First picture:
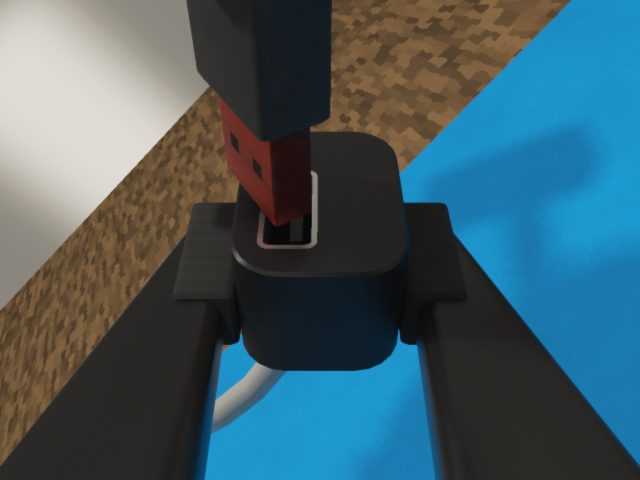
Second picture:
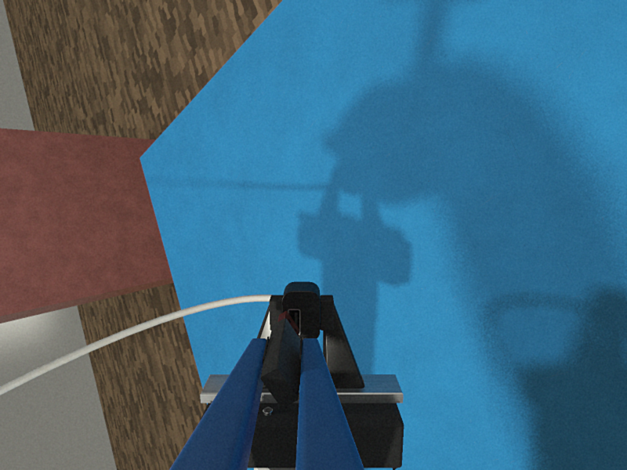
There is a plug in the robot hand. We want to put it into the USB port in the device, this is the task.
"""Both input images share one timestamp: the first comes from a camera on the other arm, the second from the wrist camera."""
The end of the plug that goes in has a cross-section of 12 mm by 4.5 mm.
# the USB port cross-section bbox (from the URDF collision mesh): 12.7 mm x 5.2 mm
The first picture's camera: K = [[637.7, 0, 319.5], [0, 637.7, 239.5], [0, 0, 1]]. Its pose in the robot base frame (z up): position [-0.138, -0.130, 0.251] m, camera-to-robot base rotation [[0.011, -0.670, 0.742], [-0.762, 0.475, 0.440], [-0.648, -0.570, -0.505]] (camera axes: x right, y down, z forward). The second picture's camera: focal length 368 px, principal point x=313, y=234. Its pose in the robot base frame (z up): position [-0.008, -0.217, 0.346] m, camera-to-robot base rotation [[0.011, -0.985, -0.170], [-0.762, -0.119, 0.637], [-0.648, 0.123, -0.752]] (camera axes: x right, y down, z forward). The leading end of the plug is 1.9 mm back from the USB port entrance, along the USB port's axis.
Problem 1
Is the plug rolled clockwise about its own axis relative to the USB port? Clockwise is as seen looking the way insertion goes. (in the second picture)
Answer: No
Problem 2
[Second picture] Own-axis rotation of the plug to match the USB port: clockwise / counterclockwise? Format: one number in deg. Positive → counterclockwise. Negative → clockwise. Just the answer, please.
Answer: -31.2
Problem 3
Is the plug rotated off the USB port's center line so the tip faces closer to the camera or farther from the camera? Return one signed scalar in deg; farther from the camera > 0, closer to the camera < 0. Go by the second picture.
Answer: -2.7
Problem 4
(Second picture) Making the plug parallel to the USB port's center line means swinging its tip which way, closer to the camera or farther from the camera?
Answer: Farther
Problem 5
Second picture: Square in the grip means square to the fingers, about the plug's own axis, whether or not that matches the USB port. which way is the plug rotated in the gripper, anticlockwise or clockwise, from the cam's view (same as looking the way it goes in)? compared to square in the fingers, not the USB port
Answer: anticlockwise
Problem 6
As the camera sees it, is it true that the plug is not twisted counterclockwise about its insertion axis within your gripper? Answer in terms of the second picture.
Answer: No
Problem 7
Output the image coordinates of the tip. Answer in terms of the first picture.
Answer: x=268, y=189
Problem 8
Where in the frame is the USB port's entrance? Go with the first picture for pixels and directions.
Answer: x=288, y=207
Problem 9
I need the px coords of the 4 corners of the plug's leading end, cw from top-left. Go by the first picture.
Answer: x=226, y=167, x=261, y=155, x=312, y=213, x=275, y=228
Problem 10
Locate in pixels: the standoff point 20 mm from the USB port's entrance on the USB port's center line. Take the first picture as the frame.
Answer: x=281, y=37
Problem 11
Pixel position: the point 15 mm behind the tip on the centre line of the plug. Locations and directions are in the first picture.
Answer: x=258, y=69
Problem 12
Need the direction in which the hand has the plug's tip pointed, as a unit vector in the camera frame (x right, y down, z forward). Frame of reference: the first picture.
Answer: [0.00, 0.71, 0.70]
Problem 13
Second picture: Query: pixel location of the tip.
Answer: x=289, y=322
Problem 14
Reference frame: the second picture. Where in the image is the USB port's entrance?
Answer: x=294, y=322
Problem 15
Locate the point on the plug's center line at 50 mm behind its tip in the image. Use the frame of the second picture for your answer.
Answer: x=280, y=384
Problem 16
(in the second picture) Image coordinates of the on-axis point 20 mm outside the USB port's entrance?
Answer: x=291, y=340
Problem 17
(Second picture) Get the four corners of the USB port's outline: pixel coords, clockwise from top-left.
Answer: x=288, y=310, x=299, y=310, x=299, y=334, x=289, y=334
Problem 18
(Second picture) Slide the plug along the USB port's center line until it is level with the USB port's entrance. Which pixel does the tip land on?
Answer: x=289, y=320
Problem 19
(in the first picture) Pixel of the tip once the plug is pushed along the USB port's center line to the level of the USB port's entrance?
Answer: x=269, y=202
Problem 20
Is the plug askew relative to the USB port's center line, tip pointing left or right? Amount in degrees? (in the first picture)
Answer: Right, 0.3 degrees
